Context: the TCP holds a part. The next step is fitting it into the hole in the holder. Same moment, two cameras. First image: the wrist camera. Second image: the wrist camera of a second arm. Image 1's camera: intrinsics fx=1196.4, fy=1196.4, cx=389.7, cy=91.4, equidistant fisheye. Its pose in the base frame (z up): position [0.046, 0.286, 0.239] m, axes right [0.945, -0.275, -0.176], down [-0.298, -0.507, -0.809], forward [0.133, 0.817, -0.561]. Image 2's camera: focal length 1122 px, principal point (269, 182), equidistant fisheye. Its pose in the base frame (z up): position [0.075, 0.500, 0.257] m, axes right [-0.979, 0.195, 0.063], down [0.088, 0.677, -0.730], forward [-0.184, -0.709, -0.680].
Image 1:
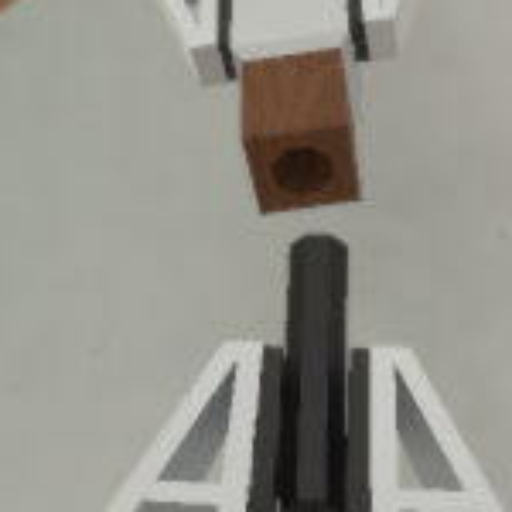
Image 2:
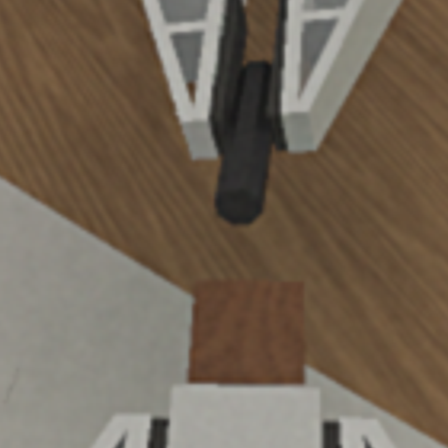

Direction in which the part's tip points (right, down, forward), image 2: [-0.08, 0.59, -0.80]
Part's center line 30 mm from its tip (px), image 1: (313, 474)
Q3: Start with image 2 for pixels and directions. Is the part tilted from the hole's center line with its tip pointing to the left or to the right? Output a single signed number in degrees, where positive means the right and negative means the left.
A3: -4
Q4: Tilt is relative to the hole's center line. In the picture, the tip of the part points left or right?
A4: left
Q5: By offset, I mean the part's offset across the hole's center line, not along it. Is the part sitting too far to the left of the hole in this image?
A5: Yes
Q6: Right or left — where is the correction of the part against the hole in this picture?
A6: Right
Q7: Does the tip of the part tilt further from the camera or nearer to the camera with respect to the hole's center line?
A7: Nearer
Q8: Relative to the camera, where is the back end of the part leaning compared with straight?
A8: Away from the camera
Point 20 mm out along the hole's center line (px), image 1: (306, 281)
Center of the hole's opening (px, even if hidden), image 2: (249, 315)
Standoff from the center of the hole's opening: 17.9 mm
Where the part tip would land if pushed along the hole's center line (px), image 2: (234, 301)
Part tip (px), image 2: (238, 207)
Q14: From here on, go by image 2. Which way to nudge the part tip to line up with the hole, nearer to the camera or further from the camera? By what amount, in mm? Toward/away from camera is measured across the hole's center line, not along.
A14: Further, 2.4 mm
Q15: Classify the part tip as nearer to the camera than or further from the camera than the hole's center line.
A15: Nearer
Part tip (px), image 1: (318, 251)
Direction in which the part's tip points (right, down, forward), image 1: [-0.02, -0.65, 0.76]
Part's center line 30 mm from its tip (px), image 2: (257, 93)
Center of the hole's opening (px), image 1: (302, 171)
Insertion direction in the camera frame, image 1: [-0.08, -0.59, 0.81]
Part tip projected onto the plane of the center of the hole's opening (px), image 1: (313, 154)
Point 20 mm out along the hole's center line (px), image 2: (252, 210)
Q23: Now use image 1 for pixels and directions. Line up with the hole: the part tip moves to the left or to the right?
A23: Left
